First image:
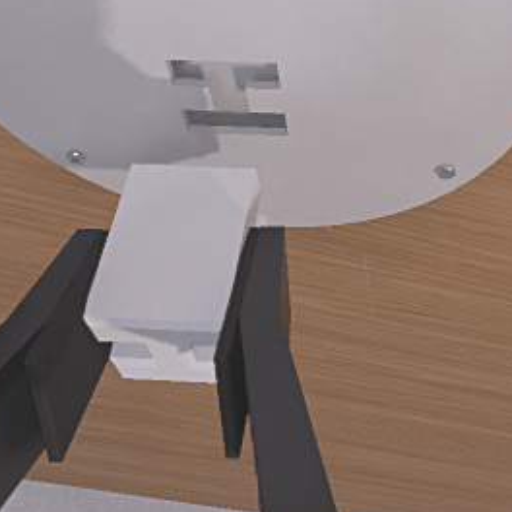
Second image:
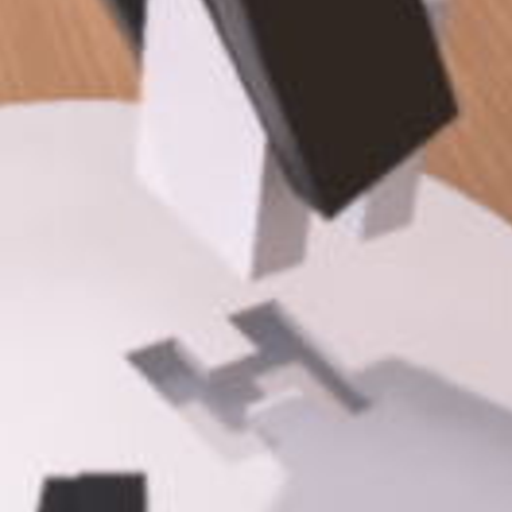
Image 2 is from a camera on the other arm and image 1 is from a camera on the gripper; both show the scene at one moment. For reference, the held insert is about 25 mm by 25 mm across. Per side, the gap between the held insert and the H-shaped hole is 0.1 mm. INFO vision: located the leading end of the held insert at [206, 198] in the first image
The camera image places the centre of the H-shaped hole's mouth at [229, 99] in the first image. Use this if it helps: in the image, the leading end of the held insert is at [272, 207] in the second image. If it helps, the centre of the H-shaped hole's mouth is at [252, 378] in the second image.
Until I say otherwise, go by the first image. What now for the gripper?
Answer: It's lined up and straight, so guide it straight in.
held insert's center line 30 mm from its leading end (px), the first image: [174, 328]
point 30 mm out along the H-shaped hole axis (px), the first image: [204, 204]
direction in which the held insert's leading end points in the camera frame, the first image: [0.06, -0.77, 0.63]
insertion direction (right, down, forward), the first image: [0.05, -0.77, 0.63]
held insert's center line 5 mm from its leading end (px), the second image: [276, 175]
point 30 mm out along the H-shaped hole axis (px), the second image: [274, 196]
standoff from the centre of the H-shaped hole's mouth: 28 mm
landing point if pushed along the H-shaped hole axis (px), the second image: [252, 378]
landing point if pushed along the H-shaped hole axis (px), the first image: [230, 99]
